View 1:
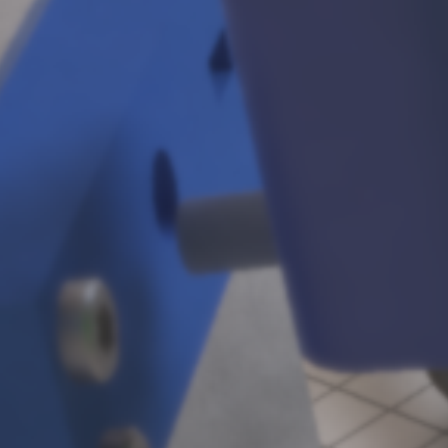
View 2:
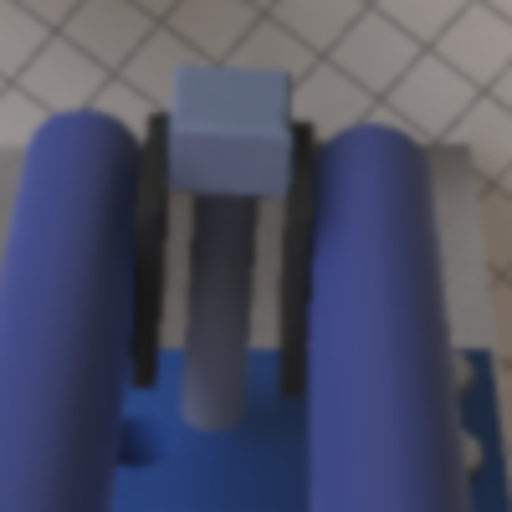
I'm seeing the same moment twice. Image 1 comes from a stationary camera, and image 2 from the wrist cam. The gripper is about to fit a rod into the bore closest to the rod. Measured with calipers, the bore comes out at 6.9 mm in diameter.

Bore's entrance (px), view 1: (165, 195)
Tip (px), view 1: (190, 237)
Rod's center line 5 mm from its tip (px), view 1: (258, 229)
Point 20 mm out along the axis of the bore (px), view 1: (439, 168)
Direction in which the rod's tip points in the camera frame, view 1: [-0.98, 0.12, 0.14]
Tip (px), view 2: (213, 408)
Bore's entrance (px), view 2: (138, 441)
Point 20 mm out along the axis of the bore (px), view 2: (129, 235)
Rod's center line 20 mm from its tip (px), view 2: (225, 210)
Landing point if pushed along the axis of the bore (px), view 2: (214, 439)
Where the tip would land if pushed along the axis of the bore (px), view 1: (147, 241)
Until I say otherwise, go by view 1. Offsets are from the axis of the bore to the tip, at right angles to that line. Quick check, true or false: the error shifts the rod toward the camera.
True
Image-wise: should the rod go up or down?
Up
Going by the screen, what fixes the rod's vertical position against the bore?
Bring it higher
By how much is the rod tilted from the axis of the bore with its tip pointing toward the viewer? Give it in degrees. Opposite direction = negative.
-6
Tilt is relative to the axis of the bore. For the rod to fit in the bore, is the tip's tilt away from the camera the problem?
Yes
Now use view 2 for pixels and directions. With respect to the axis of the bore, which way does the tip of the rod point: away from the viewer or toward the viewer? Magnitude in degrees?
4 degrees away
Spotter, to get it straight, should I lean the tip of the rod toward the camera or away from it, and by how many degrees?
Toward the camera, 4°
